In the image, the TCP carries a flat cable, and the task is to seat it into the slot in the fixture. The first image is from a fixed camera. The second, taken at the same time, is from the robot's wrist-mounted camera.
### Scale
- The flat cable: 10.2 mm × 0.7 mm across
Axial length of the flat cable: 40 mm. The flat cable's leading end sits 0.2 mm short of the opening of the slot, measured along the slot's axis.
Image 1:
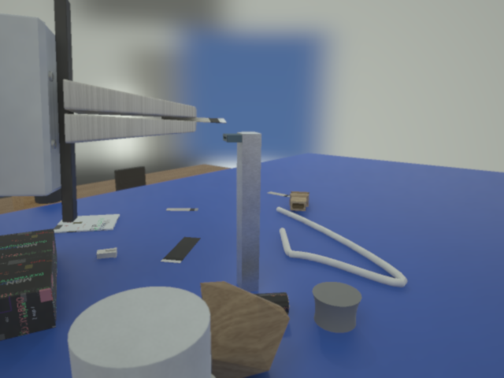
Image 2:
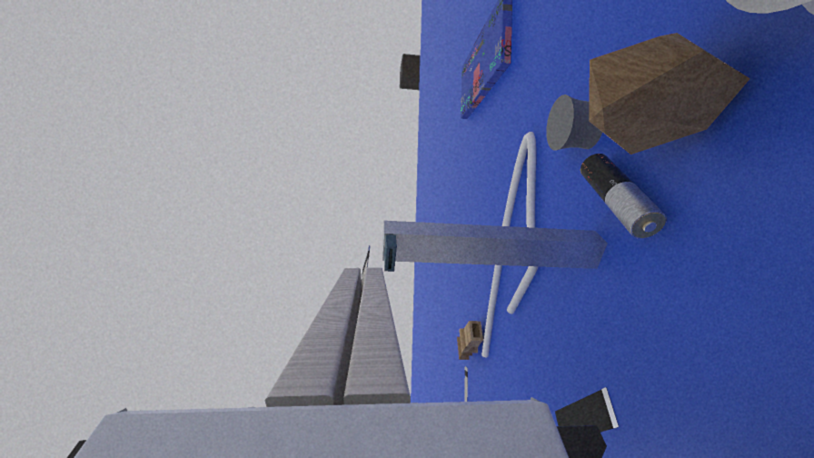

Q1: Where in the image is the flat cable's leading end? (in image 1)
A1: (224, 121)
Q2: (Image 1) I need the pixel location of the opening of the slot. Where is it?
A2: (224, 137)
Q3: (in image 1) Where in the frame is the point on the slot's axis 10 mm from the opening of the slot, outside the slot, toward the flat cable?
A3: (209, 138)
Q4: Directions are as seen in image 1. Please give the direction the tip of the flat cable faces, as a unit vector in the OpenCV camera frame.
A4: [0.96, -0.01, 0.27]
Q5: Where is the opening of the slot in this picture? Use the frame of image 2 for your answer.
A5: (390, 259)
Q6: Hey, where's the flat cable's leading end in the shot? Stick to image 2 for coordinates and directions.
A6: (366, 254)
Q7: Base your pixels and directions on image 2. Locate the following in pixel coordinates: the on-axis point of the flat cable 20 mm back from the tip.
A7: (363, 281)
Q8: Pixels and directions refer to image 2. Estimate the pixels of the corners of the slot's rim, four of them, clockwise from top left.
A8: (389, 249), (393, 249), (391, 269), (388, 269)
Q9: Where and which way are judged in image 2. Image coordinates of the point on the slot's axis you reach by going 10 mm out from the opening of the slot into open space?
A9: (391, 272)
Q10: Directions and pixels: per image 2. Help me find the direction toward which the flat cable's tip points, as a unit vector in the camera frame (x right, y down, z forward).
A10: [-0.03, -0.49, 0.87]
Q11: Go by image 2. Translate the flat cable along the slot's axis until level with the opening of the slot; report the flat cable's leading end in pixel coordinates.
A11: (366, 254)
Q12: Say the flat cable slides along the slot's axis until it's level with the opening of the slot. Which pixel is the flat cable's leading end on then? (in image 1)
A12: (225, 121)
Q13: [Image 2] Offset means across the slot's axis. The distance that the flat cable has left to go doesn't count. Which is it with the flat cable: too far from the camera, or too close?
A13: Too close to the camera, 3 mm.
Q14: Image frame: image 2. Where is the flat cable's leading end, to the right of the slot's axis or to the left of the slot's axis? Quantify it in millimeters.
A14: Left, 11 mm
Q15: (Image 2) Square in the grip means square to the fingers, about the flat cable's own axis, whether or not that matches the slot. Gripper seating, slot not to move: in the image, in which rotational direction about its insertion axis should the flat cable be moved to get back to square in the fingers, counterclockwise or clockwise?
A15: Counterclockwise
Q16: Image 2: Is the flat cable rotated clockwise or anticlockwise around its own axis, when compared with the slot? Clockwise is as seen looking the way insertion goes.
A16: Clockwise
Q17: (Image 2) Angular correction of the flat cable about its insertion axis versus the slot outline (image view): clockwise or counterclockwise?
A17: counterclockwise
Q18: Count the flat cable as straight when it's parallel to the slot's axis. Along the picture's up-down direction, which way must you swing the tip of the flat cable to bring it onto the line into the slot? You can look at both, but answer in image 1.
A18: Upward
